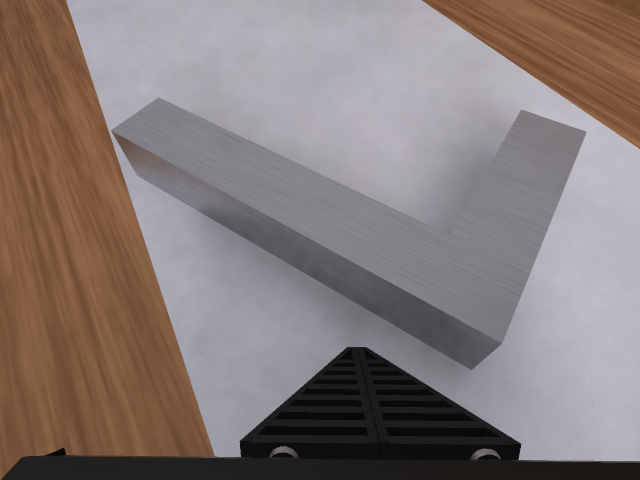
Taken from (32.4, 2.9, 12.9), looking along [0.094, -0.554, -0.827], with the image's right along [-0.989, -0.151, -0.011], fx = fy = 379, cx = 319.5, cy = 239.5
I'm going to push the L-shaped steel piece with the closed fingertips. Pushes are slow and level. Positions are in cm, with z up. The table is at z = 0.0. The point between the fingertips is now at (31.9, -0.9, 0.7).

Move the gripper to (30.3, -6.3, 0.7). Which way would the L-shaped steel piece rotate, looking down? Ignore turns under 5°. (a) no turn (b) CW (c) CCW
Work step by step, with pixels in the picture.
The push goes from (356, 359) to (409, 228).
In the picture, it goes mostly up.
The center of mass is at (363, 210). Projected to the push's height, it's at (362, 220).
The push's line passes right of the center of mass.
Pushing up, right of the center of mass, turns it counterclockwise.
Answer: c

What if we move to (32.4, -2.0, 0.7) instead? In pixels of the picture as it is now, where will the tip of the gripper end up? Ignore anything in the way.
(345, 324)

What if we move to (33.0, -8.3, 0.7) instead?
(348, 184)

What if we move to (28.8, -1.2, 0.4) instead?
(453, 367)

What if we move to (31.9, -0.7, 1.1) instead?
(356, 362)
